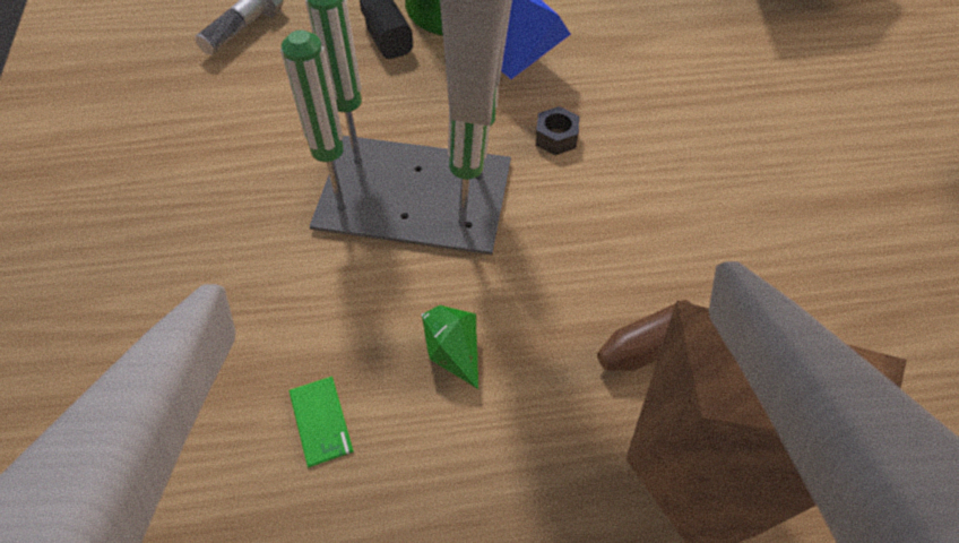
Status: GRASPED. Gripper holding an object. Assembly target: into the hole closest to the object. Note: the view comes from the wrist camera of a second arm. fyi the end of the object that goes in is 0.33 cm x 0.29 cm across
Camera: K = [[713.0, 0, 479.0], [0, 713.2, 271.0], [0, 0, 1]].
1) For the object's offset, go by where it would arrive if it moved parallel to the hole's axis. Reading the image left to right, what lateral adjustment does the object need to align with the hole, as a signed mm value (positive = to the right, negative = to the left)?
+3 mm
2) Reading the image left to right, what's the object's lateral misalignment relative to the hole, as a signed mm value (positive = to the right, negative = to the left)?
-3 mm
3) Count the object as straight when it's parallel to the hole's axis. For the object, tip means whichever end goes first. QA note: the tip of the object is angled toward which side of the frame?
Left
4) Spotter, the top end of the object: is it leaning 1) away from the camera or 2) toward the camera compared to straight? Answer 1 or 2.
2
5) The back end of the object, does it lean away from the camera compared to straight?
No
